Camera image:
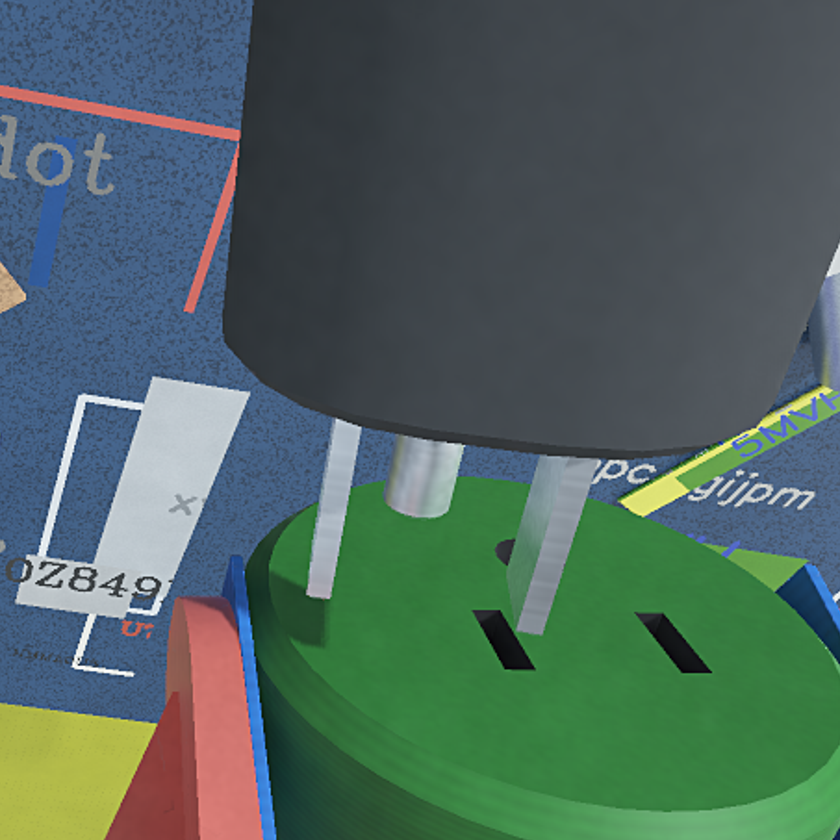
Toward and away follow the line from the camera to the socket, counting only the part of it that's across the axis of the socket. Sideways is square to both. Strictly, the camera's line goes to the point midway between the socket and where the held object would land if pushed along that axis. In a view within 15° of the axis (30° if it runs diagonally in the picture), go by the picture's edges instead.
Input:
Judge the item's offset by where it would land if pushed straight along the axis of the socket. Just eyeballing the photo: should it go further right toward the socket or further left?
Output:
It should go further right.
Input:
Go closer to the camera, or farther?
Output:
Farther.
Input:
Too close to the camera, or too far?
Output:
Too close.
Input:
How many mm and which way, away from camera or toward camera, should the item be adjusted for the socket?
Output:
12.4 mm away from the camera.
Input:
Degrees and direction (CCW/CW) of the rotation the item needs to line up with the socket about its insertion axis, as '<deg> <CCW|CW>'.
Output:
15 CCW
